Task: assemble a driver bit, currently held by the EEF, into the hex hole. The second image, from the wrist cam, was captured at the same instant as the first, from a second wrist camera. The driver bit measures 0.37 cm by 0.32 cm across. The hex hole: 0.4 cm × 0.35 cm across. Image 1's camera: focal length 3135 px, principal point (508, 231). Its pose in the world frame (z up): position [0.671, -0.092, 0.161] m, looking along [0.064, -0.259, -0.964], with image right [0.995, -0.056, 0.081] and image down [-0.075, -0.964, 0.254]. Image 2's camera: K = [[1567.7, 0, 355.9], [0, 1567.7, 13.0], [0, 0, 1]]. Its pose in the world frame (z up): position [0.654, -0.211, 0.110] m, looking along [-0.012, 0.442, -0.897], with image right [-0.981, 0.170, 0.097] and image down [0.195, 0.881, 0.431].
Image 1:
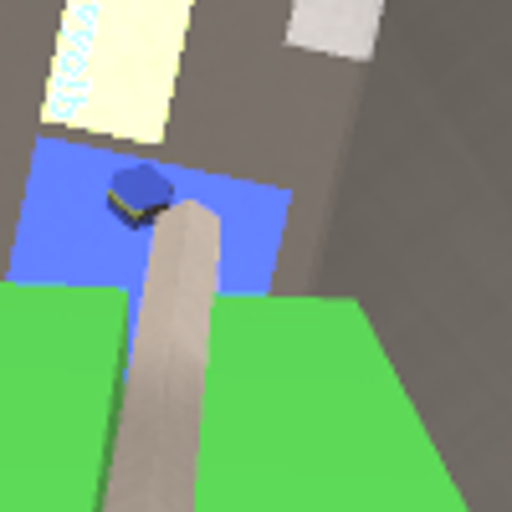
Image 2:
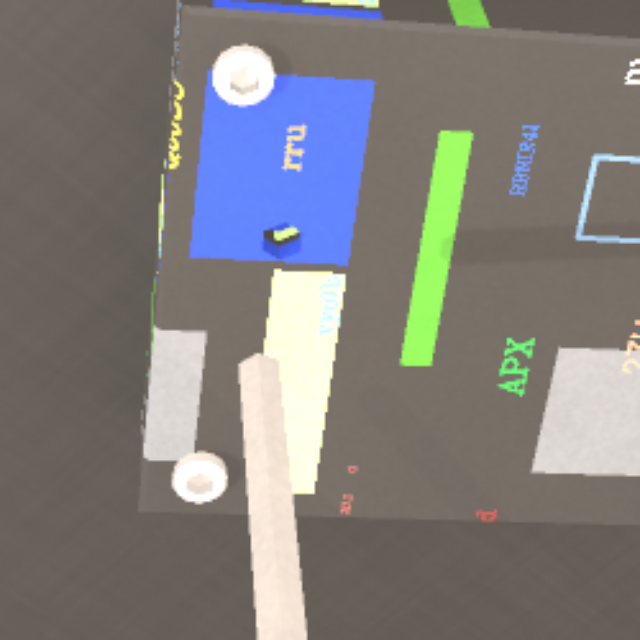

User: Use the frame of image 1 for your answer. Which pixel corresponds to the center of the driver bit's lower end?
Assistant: (188, 233)
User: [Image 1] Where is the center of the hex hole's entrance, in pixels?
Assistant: (139, 196)
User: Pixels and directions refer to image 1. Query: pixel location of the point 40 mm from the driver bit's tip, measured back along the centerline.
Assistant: (158, 465)
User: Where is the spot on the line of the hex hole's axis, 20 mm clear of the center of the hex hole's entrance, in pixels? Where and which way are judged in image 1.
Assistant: (126, 297)
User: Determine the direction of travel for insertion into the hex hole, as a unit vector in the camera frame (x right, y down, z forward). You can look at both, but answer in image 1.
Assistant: [-0.08, -0.25, 0.96]
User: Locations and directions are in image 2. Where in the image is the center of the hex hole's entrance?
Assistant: (282, 241)
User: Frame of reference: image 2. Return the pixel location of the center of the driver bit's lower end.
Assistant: (259, 369)
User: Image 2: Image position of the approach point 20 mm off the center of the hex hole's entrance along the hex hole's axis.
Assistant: (296, 387)
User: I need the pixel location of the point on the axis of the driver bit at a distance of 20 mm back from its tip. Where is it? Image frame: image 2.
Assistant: (275, 560)
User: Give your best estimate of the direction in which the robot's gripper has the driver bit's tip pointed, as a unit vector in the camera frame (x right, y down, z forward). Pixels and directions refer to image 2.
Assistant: [-0.11, -0.46, 0.88]
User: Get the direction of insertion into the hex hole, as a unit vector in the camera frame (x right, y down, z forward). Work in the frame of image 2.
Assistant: [-0.10, -0.43, 0.90]
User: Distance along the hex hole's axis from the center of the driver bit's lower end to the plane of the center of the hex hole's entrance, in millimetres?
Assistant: 14.8 mm
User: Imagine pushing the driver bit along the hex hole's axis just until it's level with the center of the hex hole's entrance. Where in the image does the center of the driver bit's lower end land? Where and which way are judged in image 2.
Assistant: (252, 263)
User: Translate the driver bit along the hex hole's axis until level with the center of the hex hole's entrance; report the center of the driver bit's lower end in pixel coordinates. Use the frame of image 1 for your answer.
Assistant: (193, 164)
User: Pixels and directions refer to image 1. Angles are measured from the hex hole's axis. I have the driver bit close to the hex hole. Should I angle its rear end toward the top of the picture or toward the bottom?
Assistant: Bottom
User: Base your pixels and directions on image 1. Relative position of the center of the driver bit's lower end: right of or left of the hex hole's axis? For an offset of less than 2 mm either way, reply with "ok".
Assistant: Right
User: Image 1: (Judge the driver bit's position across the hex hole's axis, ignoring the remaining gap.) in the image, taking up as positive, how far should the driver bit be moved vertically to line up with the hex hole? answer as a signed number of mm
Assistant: -1.8 mm
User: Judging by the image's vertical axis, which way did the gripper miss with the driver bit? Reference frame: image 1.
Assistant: Up
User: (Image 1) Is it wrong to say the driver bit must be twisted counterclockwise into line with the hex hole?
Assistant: Yes
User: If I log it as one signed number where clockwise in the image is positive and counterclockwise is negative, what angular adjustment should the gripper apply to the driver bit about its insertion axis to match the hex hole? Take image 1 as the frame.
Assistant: 10°
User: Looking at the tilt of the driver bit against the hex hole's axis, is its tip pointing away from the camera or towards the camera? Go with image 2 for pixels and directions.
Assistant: Towards
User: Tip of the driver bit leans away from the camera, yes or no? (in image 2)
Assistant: No
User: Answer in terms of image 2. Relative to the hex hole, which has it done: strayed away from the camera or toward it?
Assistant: away
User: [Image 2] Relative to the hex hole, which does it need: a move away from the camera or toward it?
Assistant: toward
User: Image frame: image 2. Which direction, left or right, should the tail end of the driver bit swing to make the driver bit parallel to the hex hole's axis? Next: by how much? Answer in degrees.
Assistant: Left, 1°
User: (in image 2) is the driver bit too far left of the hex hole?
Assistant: yes
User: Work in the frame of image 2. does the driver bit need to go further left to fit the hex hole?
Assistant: no
